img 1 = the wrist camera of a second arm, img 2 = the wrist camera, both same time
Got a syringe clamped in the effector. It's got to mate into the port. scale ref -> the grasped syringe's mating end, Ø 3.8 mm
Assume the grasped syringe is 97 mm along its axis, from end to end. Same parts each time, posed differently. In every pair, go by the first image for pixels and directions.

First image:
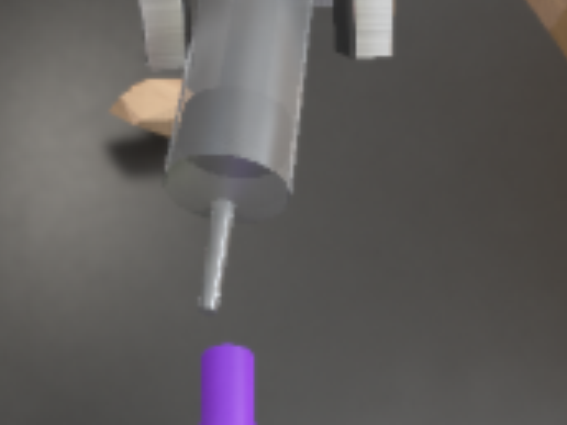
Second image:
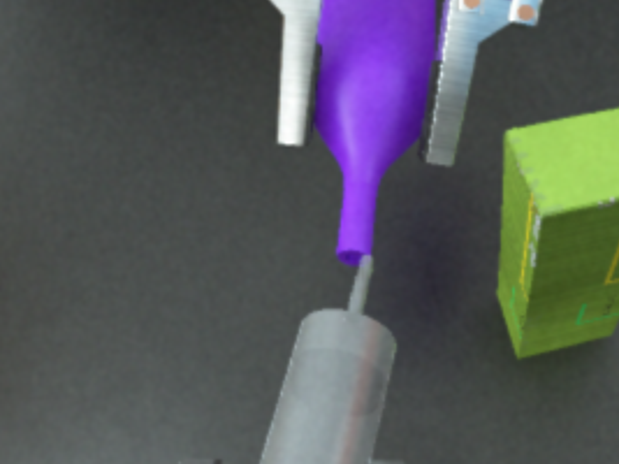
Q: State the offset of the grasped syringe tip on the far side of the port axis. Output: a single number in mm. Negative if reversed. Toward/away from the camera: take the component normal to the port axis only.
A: -8.1

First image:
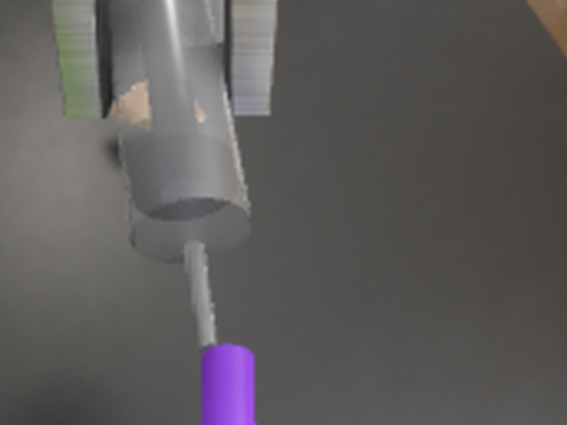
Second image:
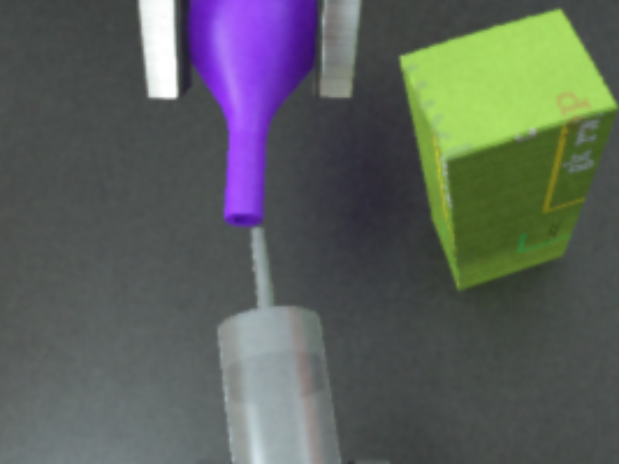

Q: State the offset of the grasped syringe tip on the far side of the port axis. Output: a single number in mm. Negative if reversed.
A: 0.6
